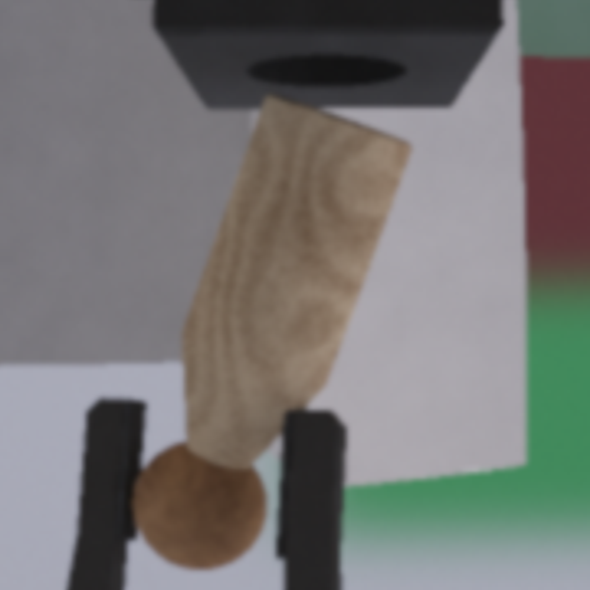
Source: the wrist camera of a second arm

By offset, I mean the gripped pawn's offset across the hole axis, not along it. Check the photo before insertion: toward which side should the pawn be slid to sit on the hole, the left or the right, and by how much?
The left, 1.7 mm
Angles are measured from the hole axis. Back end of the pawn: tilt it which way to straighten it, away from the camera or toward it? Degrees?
Toward the camera, 8°
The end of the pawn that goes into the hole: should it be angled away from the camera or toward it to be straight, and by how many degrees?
Away from the camera, 8°
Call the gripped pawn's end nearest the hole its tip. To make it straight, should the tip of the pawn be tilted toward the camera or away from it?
The tip should be tilted 8° away from the camera.
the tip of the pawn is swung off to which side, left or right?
right
